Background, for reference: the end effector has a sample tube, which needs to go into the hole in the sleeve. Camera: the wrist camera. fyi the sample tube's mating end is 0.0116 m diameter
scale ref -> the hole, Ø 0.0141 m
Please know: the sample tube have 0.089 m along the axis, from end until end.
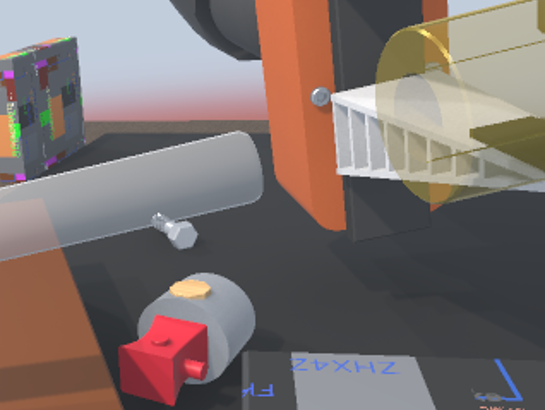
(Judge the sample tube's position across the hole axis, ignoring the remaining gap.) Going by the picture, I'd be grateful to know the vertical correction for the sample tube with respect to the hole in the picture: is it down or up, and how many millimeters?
Up, 1 mm
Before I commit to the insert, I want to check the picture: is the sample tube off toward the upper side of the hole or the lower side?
It's off toward the lower side in the picture.
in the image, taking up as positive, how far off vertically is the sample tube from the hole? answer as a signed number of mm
-1 mm
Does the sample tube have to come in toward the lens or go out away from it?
in
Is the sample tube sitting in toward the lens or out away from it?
out
